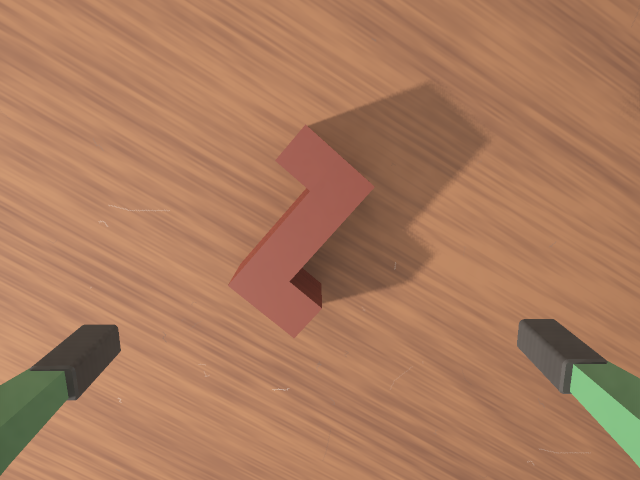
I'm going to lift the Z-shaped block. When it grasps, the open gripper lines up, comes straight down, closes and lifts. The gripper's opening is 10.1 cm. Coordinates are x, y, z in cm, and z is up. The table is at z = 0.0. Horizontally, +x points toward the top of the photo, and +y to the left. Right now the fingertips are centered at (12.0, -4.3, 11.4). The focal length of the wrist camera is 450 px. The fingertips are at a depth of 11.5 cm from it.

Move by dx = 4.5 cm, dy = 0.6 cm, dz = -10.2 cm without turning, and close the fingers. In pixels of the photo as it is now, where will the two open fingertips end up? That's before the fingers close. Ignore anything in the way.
(193, 147) and (417, 144)

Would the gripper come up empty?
Yes.
